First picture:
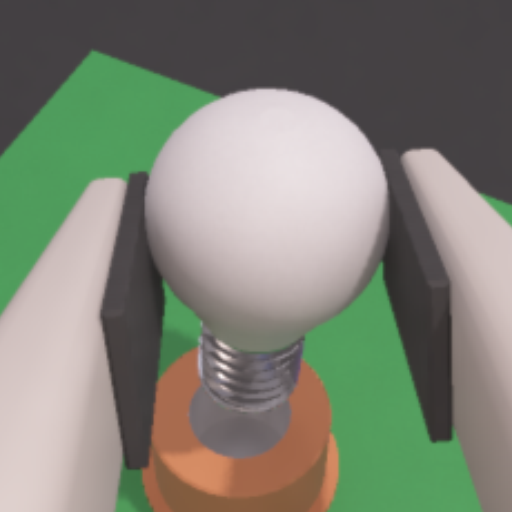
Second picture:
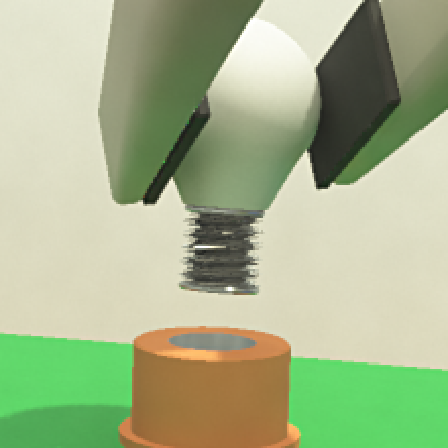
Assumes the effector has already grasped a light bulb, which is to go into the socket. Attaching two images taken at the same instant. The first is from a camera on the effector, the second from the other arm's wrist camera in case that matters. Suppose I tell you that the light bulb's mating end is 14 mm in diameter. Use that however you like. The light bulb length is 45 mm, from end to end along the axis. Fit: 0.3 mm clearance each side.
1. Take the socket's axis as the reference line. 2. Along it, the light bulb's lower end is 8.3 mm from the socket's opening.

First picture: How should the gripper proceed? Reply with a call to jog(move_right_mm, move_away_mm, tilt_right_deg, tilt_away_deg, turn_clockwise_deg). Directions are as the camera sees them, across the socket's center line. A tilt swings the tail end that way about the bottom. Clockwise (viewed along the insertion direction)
jog(-1.1, -1.1, -4, -6, 0)
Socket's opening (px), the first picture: (239, 412)
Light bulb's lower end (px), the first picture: (247, 375)
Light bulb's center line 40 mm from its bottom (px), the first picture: (274, 157)
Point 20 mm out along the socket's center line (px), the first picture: (239, 334)
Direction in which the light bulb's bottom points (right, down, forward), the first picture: [-0.09, 0.66, 0.75]
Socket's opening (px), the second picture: (212, 341)
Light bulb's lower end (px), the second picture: (218, 291)
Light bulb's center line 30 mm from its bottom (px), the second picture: (232, 110)
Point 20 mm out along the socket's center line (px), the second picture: (215, 222)
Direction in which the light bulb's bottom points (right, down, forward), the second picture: [-0.08, 1.00, 0.02]
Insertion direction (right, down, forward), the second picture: [-0.03, 0.99, 0.13]
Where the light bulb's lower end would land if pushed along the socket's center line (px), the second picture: (217, 340)
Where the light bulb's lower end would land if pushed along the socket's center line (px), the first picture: (247, 405)
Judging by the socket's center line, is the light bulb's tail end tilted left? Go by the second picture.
No
